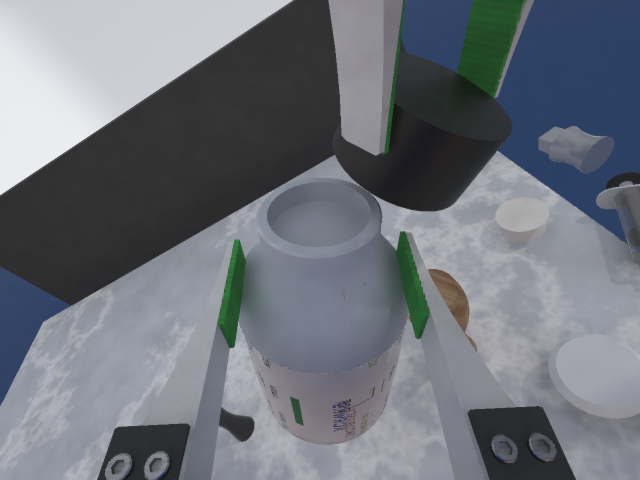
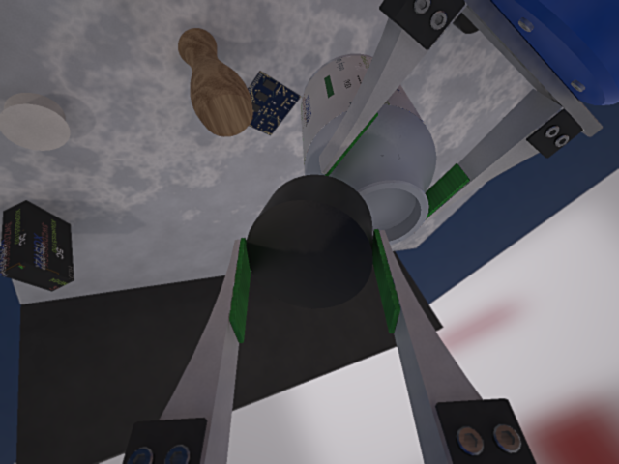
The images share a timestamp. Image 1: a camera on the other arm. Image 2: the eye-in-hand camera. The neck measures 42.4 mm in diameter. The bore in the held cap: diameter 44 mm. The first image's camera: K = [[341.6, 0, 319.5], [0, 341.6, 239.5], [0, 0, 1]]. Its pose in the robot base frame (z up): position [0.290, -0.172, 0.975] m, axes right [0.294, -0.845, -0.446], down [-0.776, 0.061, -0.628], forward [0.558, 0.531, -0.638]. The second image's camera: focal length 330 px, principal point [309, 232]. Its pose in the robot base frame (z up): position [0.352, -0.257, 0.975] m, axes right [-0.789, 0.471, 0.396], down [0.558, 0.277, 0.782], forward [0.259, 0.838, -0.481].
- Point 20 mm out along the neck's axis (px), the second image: [393, 249]
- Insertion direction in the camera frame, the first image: [0.04, 0.73, 0.68]
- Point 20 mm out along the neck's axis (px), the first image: [316, 157]
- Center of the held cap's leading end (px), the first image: [397, 162]
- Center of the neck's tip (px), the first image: [318, 211]
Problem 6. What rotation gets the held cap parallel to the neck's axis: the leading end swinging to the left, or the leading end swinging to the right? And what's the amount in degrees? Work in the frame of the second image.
Left, 8°
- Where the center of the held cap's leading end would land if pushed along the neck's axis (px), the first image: [394, 182]
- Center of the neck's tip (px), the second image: [383, 217]
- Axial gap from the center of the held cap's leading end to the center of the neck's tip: 8.2 mm
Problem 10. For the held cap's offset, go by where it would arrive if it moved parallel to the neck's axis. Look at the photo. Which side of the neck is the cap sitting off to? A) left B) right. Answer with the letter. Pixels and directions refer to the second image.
A
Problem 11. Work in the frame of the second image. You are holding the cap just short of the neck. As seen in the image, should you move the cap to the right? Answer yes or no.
Yes
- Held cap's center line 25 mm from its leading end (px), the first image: [435, 95]
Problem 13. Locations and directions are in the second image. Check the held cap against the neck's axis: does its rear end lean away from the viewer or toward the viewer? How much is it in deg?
Toward, 18°
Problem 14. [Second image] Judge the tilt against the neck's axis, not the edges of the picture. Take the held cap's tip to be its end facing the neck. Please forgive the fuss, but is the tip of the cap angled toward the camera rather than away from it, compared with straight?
No
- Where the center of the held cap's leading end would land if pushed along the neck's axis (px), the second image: [316, 213]
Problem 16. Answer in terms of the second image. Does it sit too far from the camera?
No.
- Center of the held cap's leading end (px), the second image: [317, 226]
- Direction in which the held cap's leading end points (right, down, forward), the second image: [0.16, -0.48, 0.86]
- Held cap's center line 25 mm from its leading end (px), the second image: [308, 256]
